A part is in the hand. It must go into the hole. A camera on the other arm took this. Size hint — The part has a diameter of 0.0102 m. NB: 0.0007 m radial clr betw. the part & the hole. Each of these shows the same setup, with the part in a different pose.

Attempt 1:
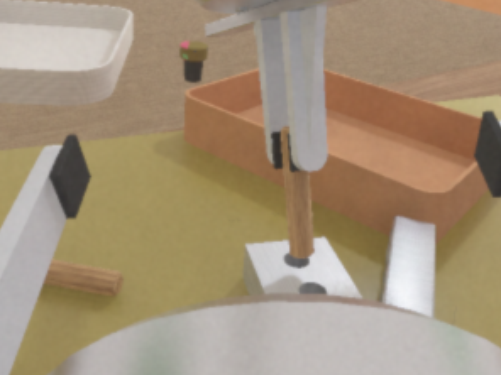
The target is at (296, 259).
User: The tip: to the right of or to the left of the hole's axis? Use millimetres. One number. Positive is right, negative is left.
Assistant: +2.1
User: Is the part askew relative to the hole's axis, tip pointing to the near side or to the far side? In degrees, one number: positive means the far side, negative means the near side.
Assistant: -19
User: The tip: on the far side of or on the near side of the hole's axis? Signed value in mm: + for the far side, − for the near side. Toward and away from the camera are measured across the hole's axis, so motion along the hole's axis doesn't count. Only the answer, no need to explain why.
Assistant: -8.2
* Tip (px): (302, 255)
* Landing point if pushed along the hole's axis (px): (299, 272)
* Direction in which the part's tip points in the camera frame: [0.07, 1.00, 0.06]

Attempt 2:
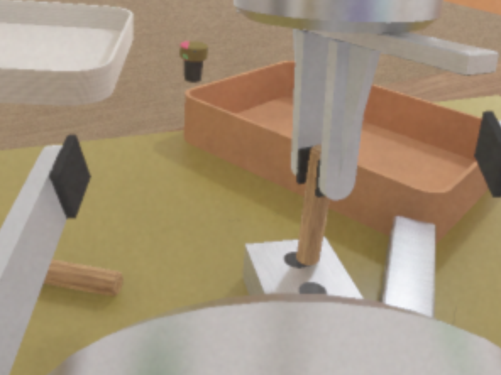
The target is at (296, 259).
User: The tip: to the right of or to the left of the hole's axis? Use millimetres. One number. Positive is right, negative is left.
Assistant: +4.6
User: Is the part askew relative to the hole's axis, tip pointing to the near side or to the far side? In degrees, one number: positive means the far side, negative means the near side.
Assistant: 0
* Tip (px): (307, 260)
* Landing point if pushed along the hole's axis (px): (307, 261)
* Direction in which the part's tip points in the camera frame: [-0.09, 0.91, 0.40]

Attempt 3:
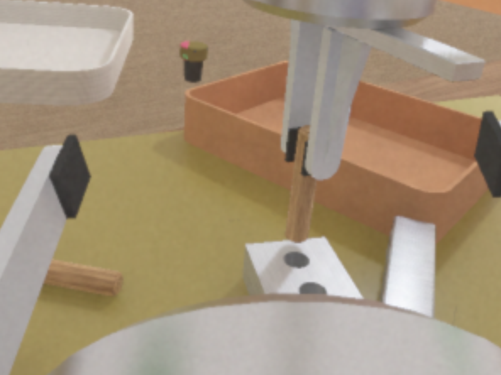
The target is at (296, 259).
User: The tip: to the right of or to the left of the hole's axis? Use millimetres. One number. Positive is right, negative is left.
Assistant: -1.4
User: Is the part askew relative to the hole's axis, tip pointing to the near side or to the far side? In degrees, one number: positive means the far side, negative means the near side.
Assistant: 0
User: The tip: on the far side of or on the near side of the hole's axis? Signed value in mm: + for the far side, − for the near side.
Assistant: +10.0
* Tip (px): (296, 238)
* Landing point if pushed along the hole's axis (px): (295, 245)
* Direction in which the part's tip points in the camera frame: [-0.10, 0.91, 0.40]

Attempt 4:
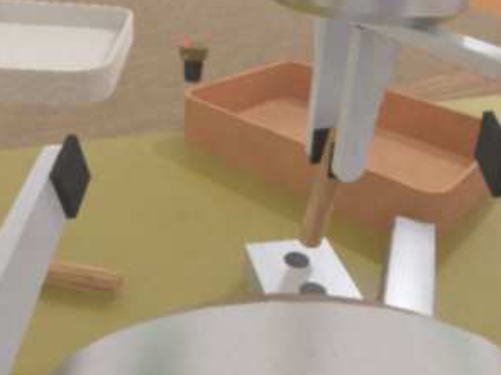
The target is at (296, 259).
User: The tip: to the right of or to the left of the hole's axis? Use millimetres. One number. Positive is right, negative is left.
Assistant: +4.0
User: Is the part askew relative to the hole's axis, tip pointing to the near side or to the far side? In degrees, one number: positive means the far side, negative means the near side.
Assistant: -6
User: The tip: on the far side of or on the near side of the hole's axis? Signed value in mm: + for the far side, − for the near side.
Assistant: +2.5
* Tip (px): (308, 243)
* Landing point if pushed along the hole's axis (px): (306, 257)
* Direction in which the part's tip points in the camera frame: [-0.24, 0.92, 0.31]
